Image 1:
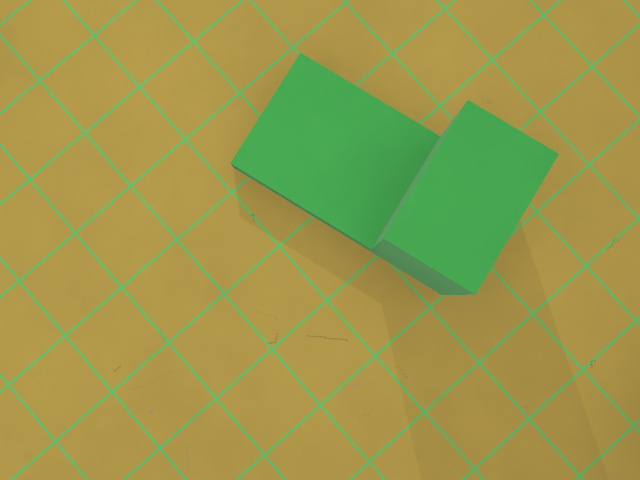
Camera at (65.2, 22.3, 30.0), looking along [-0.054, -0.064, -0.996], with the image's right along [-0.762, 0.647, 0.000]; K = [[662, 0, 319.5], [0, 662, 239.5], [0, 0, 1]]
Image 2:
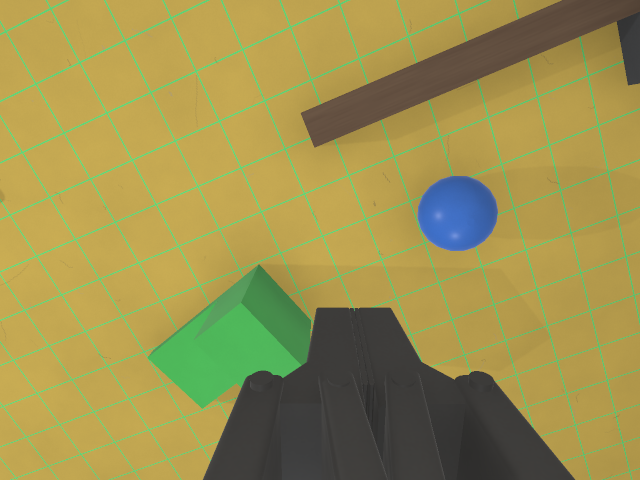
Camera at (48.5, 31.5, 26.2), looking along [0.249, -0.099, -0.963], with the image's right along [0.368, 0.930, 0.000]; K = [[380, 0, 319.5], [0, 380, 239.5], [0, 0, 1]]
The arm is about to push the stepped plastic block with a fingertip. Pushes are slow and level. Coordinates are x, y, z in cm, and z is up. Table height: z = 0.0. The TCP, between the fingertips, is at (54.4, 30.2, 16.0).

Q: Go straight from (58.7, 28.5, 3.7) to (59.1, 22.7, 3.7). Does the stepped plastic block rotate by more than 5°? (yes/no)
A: no
